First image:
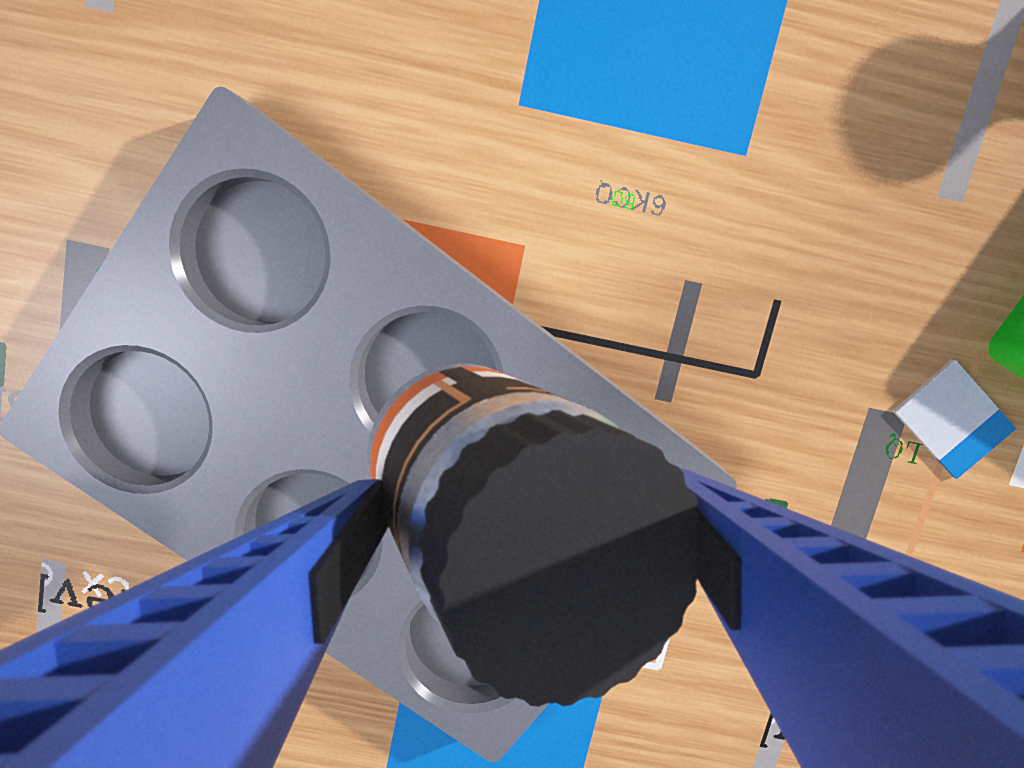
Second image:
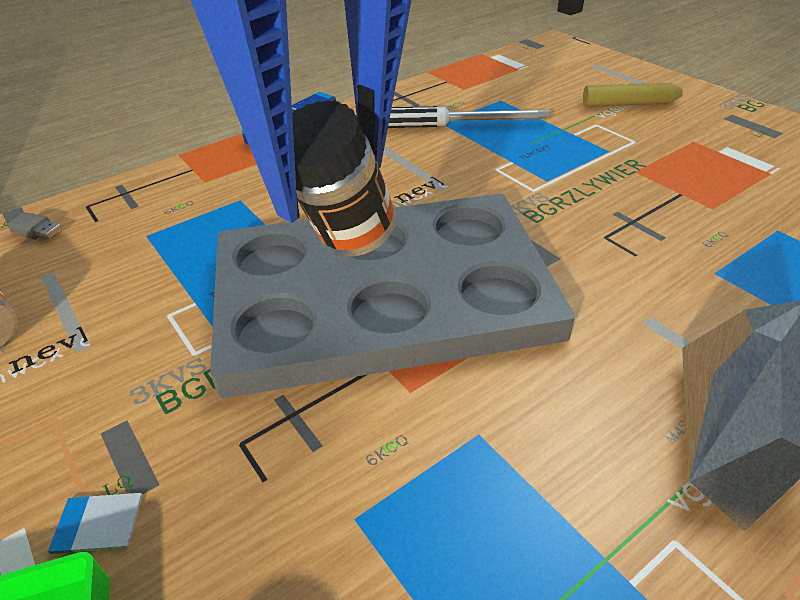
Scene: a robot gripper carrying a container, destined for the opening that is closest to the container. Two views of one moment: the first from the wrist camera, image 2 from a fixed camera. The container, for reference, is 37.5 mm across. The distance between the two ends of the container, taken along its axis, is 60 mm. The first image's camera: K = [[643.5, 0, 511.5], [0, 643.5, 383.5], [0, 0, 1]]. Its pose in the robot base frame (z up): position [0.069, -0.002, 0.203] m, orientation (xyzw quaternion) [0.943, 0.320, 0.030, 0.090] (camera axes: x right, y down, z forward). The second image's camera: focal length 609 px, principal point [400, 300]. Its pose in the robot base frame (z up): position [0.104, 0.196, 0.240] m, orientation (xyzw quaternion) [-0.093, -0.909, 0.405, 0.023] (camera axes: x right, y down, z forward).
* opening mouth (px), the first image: [426, 383]
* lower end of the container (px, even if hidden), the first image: [457, 451]
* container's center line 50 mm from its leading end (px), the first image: [551, 541]
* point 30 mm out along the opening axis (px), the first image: [411, 406]
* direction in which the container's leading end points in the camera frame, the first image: [-0.34, -0.15, 0.93]
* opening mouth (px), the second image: [389, 303]
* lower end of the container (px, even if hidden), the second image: [358, 226]
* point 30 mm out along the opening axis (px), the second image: [386, 260]
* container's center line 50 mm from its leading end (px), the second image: [322, 150]
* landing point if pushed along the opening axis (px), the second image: [366, 313]
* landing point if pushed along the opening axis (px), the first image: [473, 395]

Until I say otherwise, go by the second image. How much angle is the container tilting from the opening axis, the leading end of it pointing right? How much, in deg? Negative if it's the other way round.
13

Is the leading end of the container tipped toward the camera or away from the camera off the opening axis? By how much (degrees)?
away, 15°

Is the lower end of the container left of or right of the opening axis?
left

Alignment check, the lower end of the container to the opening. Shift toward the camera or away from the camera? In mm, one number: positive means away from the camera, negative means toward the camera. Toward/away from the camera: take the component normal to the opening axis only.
6.8

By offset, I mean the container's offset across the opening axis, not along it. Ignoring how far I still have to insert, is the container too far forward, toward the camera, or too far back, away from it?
It's too far forward.
